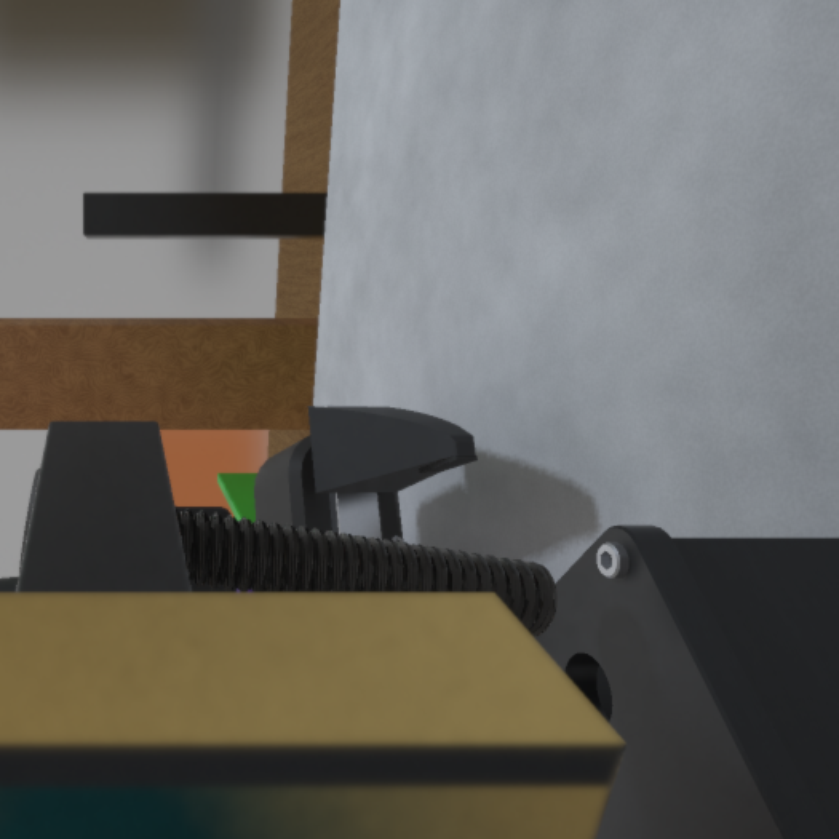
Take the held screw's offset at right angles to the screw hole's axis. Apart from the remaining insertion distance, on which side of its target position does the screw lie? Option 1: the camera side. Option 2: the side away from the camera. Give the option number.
1
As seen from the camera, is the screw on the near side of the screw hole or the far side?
near
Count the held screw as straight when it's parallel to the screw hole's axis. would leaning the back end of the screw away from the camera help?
yes
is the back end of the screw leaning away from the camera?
no
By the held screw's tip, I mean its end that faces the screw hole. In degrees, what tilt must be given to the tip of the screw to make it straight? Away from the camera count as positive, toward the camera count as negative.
-4°
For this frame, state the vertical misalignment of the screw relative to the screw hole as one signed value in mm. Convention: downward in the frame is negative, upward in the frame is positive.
+14 mm
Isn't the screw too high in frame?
Yes
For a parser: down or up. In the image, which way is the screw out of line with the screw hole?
up
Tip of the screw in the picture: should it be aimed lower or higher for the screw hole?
higher
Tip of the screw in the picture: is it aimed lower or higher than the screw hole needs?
lower
